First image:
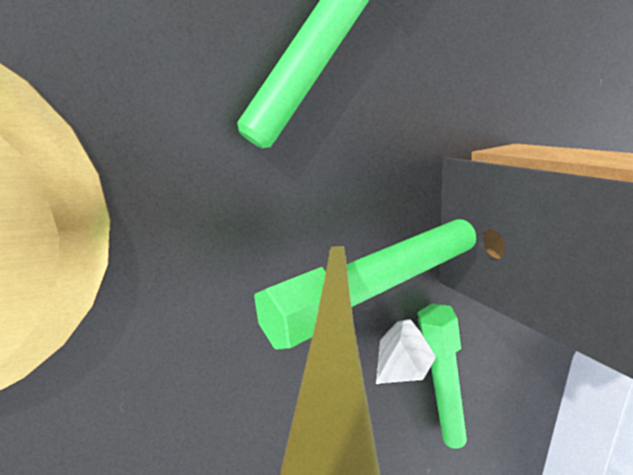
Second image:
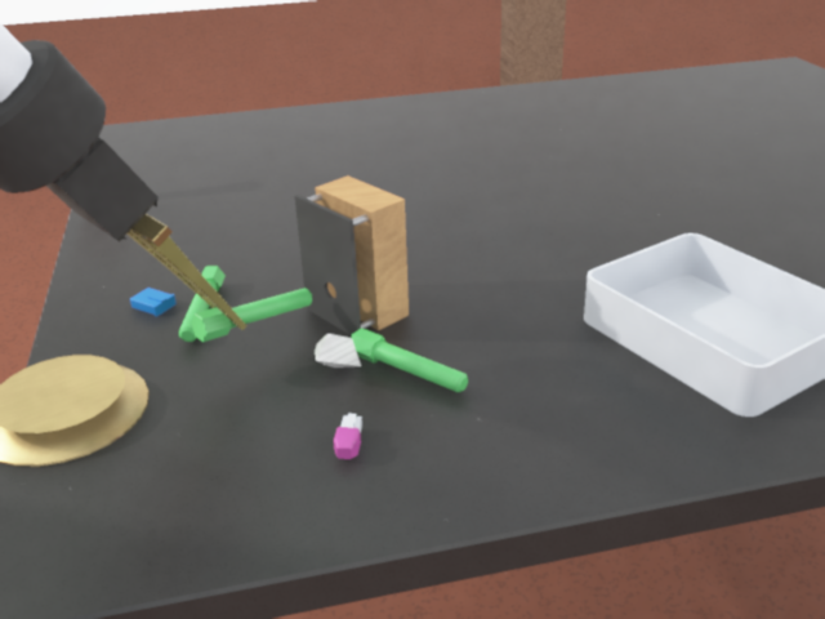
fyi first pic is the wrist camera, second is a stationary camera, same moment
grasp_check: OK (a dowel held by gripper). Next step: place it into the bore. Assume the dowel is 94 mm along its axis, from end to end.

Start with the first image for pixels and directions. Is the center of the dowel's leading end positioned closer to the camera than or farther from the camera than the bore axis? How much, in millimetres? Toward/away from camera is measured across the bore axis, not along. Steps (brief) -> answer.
The first image: tip at (464, 233), bore at (491, 244)
The second image: tip at (308, 296), bore at (330, 291)
Let g be the gap along the axis, d the offset away from the first image's camera, and s the offset downward in the first image
s ≈ -8.0 mm
In the first image it looks 8.0 mm out along the axis: 0.68 g + 0.73 d + 0.02 s = 8.0
In the second image it looks -3.0 mm across the axis (down is positive): 1.0 d + 0.08 s = -3.0
Solving: g = 14.5 mm, d = -2.4 mm
=> closer, 2.4 mm
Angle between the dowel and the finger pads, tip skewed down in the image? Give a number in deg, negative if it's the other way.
0
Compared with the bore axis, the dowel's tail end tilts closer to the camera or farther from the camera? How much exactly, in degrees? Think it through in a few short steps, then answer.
Tip at (464, 233)
50 mm back along its center line: (378, 272)
If it were straight, that would be at (364, 264)
The difference has a component of 9.1 px closer to the camera
At about 1.45 px/mm, that's 9.1 / 1.45 = 6.3 mm
Its tail end leans asin(6.3 / 50) = 7° that way, so its tip points farther from the camera
=> closer, 7°
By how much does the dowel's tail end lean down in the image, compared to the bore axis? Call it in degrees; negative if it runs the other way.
5
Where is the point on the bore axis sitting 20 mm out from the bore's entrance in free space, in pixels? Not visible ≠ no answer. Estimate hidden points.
(457, 256)
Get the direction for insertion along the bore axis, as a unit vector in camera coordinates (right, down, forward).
[0.88, -0.22, 0.43]
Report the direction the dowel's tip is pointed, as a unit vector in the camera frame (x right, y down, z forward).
[0.80, -0.27, 0.54]
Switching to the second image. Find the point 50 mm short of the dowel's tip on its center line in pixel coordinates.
(252, 312)
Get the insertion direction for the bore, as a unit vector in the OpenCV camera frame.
[0.74, -0.36, 0.57]
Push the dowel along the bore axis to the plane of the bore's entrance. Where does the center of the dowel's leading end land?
(323, 289)
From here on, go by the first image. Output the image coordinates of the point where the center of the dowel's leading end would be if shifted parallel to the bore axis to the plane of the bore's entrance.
(488, 226)
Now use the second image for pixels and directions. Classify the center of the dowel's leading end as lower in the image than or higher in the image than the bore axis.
higher
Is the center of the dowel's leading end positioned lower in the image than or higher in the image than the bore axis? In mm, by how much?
higher, 3.0 mm
